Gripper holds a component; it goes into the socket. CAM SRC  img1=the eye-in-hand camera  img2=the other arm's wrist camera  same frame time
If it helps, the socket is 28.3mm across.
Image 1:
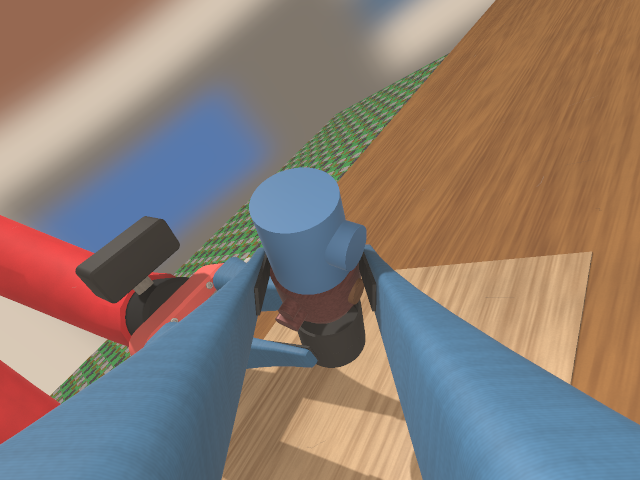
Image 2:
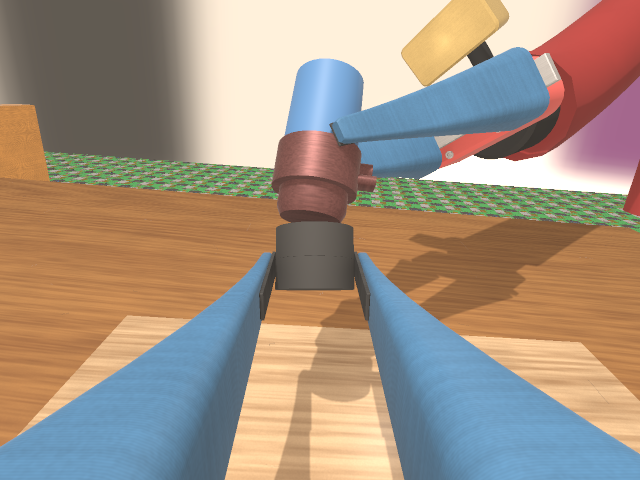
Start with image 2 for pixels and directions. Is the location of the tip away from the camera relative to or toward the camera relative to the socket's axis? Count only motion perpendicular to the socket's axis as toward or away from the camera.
toward
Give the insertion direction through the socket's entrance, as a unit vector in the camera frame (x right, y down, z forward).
[0.00, 0.99, -0.15]
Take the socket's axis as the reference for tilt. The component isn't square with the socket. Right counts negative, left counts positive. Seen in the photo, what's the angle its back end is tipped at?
-8°
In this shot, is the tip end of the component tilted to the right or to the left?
It's tilted to the left.
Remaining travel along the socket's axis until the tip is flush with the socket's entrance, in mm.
3.5 mm
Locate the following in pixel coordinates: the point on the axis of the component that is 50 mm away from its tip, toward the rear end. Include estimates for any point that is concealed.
[326, 107]
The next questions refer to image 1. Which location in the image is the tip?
[324, 298]
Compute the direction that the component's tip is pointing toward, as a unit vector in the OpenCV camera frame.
[0.17, 0.63, 0.76]
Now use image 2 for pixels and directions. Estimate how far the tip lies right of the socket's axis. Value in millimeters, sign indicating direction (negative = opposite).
-1.9
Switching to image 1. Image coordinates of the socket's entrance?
[326, 307]
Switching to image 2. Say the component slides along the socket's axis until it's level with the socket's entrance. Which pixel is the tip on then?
[310, 228]
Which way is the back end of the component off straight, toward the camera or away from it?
Away from the camera, by 4°.
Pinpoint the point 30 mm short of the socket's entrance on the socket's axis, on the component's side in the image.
[314, 157]
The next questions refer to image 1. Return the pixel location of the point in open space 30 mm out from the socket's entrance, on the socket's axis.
[315, 260]
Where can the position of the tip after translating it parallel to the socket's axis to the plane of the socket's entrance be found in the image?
[325, 303]
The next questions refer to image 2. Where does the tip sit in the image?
[310, 219]
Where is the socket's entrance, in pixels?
[314, 228]
